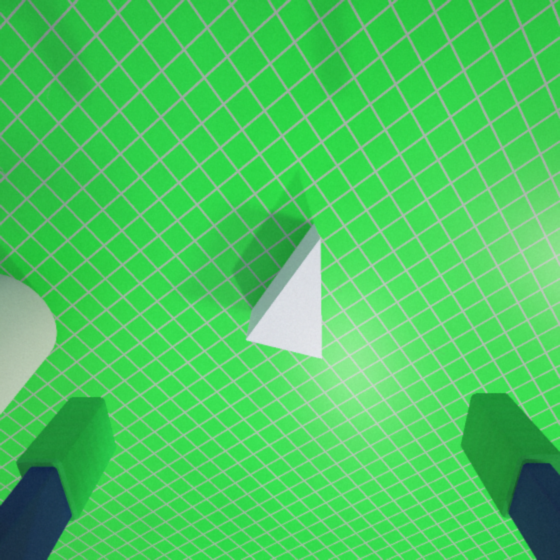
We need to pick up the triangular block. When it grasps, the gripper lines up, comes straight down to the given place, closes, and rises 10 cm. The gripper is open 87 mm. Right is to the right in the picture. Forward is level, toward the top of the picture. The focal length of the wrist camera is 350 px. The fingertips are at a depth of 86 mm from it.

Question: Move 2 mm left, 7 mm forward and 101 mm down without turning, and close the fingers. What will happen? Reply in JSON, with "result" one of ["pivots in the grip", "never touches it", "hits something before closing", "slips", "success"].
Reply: {"result": "success"}

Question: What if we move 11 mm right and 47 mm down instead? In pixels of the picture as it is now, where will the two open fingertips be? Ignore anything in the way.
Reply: [198, 330] and [432, 327]

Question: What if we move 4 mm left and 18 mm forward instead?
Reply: [83, 361] and [463, 357]

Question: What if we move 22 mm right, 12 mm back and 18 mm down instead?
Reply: [216, 409] and [500, 406]
